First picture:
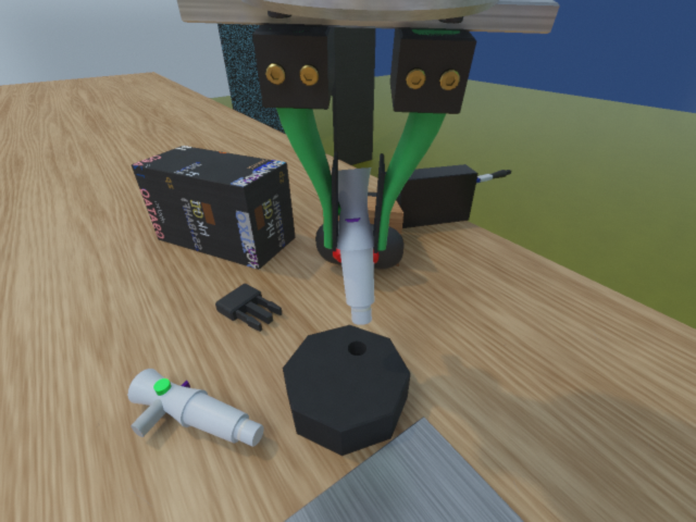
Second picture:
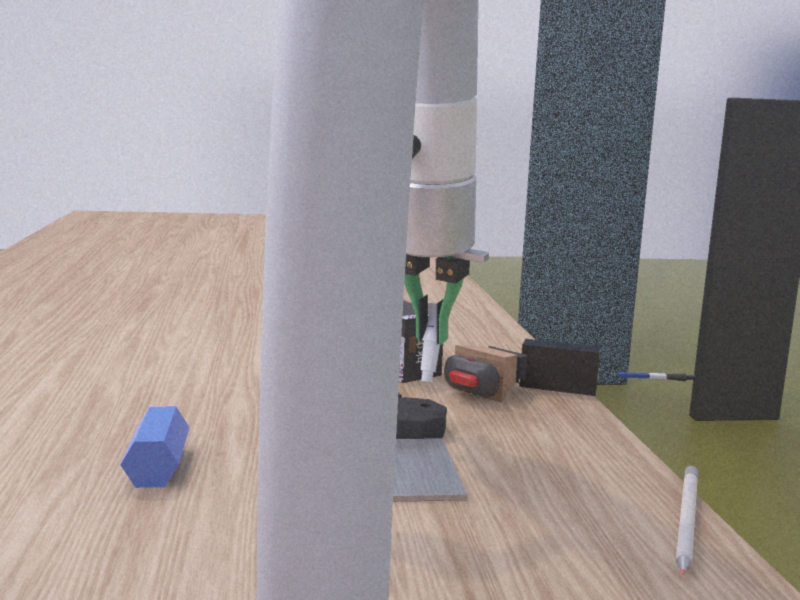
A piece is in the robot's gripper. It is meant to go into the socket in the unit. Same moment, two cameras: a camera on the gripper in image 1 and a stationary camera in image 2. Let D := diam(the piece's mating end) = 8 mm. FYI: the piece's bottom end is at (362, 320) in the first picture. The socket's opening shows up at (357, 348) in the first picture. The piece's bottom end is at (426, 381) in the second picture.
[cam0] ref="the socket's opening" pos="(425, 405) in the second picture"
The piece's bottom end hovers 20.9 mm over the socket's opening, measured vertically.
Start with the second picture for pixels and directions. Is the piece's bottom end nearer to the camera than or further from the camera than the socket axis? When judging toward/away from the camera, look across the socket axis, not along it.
nearer

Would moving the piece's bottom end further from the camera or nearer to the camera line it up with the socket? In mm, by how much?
further, 4.6 mm

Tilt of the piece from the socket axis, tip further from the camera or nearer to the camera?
nearer

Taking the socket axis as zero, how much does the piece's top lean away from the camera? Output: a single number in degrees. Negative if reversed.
21

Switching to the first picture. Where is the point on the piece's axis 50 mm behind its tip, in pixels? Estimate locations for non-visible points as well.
(352, 195)

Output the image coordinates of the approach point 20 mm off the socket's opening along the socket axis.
(357, 315)

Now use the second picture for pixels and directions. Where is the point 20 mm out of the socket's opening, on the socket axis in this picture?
(426, 380)

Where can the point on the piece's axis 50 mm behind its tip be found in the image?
(435, 316)

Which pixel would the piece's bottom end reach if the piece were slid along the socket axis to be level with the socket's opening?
(425, 407)

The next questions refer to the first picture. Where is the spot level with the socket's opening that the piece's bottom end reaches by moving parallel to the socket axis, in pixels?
(361, 355)

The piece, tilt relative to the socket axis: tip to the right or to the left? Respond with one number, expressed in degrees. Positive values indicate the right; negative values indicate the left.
5
